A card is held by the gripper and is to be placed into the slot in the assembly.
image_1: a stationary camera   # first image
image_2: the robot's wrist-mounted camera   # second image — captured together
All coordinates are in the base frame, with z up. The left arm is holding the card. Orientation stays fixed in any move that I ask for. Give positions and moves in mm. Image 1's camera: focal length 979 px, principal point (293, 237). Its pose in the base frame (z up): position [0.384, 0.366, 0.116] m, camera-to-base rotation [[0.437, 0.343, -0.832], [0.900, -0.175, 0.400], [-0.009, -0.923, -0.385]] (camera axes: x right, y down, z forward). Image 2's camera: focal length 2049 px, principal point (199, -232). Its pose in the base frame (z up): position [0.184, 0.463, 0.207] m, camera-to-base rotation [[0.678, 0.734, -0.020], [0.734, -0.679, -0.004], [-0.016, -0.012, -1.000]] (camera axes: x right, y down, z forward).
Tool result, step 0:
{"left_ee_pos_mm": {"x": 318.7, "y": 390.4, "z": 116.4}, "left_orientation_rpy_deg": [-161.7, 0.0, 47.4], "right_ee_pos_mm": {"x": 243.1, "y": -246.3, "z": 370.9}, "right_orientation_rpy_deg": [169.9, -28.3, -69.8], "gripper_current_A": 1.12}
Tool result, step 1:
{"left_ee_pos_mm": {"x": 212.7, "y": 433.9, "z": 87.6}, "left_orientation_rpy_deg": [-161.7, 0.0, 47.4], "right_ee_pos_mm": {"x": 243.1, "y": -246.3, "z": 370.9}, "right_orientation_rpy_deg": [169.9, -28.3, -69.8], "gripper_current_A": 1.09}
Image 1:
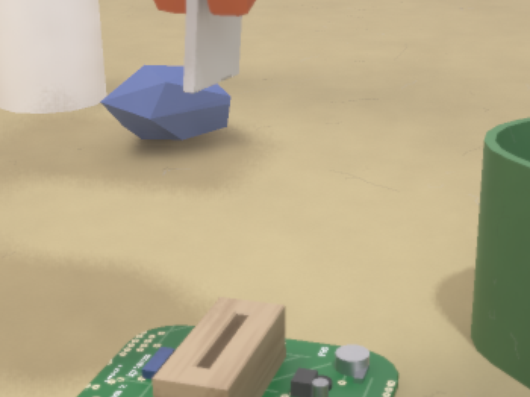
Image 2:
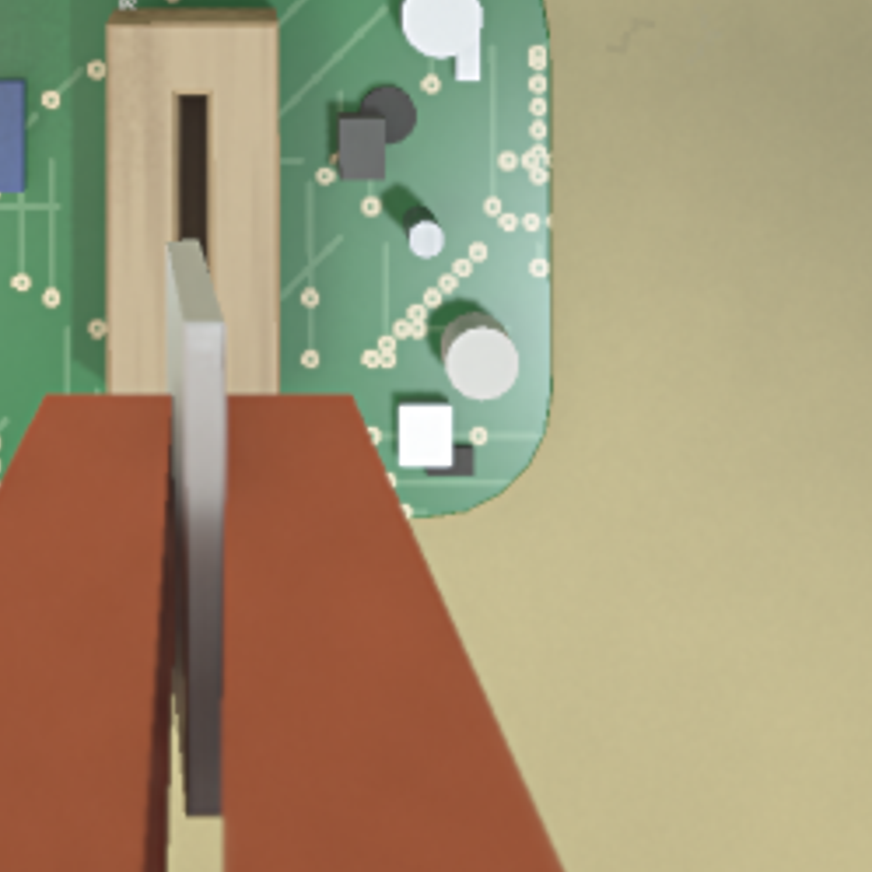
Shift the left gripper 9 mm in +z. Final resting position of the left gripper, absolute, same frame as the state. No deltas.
{"x": 212.7, "y": 433.9, "z": 96.6}
